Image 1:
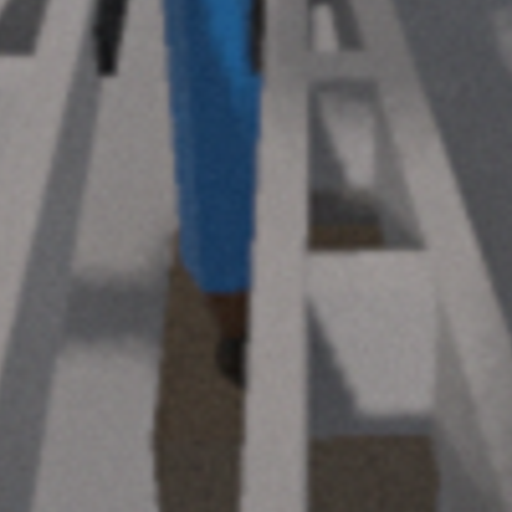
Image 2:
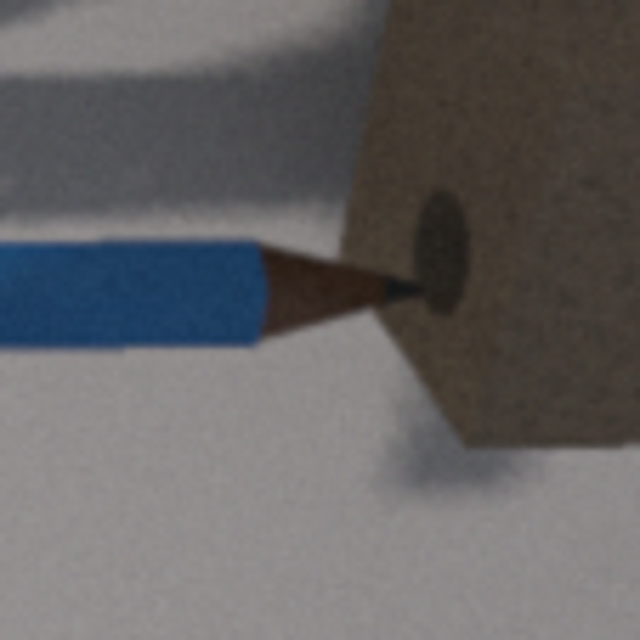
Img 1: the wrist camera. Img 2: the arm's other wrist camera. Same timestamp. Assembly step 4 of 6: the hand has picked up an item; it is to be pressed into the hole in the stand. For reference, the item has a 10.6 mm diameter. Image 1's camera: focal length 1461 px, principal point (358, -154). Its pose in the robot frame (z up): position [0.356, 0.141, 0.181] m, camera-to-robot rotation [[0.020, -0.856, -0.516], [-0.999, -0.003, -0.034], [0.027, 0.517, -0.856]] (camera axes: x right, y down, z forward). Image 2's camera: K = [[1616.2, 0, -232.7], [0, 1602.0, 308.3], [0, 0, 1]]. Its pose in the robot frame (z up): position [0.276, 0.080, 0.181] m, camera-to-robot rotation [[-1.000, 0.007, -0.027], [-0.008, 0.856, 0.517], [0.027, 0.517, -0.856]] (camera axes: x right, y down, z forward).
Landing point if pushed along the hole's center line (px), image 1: (233, 355)
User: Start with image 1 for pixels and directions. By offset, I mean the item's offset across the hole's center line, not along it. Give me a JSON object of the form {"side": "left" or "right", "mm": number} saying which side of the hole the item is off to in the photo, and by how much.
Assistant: {"side": "left", "mm": 3}
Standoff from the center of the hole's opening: 1 mm
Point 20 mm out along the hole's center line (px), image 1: (257, 230)
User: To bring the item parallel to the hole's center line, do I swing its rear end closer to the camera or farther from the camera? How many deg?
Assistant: 0°
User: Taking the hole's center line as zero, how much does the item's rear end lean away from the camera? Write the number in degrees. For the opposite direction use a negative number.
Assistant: 0
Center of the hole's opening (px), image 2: (440, 253)
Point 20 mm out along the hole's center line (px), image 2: (204, 257)
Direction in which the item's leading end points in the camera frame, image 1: [-0.01, 0.86, 0.52]
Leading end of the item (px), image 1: (233, 348)
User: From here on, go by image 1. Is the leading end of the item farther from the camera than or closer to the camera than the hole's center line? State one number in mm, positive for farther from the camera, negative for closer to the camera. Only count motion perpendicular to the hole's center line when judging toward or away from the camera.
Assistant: 0
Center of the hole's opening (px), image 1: (261, 352)
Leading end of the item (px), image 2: (420, 289)
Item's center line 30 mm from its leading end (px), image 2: (69, 295)
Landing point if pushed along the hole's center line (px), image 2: (434, 289)
